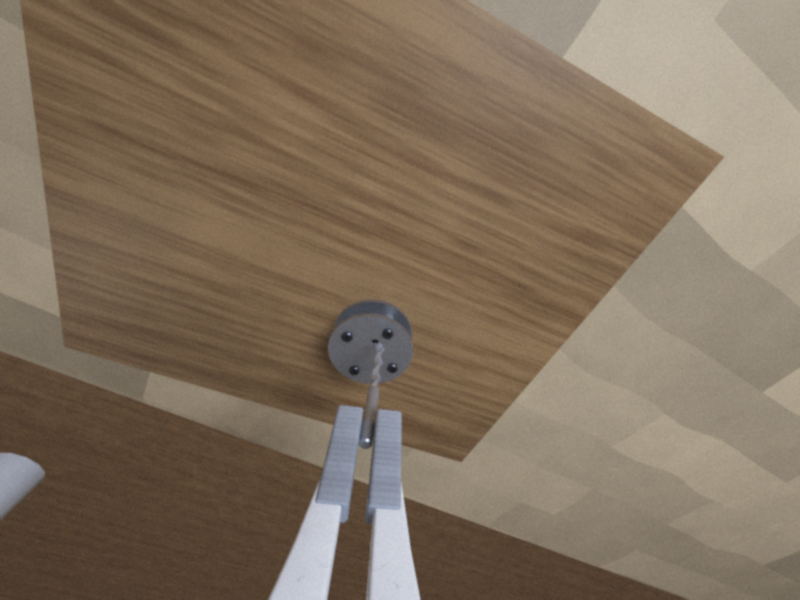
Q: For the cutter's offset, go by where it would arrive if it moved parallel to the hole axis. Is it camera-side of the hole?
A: Yes.
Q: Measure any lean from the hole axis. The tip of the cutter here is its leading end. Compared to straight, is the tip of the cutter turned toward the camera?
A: No
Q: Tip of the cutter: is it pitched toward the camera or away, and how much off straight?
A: Away, 6°
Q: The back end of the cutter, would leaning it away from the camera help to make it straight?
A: Yes
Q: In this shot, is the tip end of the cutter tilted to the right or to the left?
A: It's tilted to the right.
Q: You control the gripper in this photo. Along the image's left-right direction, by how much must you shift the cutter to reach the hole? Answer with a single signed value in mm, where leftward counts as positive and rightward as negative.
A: +3.4 mm
